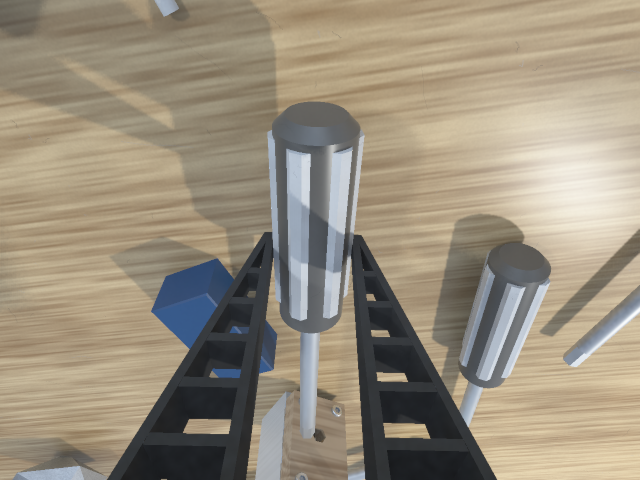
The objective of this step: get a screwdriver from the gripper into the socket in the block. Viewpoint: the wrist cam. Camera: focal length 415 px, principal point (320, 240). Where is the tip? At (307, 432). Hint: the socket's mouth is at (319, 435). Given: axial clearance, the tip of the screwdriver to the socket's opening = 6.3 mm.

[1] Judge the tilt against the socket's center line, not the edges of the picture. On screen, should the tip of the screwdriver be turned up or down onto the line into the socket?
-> up
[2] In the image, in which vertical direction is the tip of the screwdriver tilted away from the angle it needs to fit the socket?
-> Down
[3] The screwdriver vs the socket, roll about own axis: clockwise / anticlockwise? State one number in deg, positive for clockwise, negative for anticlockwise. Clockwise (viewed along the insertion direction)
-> 0
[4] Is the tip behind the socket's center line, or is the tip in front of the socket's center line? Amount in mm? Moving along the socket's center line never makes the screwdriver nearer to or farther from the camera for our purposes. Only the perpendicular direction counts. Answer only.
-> In front, 9.2 mm
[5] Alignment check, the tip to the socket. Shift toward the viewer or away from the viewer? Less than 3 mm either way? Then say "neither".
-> Away
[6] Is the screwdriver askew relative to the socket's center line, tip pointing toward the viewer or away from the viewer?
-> Away
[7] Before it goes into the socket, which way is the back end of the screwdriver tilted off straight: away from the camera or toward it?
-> The back end is tilted 18° toward the camera.
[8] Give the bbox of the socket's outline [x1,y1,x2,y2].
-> [312, 427, 325, 442]
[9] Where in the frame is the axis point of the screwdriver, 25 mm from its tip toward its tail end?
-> (308, 404)
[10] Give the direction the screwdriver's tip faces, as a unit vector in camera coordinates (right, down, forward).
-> [-0.03, 0.77, 0.63]
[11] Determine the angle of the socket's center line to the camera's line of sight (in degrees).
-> 37°
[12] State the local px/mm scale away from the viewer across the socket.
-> 1.7
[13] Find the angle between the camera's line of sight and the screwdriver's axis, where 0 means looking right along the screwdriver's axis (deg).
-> 26°
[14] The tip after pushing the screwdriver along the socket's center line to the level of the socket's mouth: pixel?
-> (301, 437)
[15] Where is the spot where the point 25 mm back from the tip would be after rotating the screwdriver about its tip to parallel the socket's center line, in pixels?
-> (332, 407)
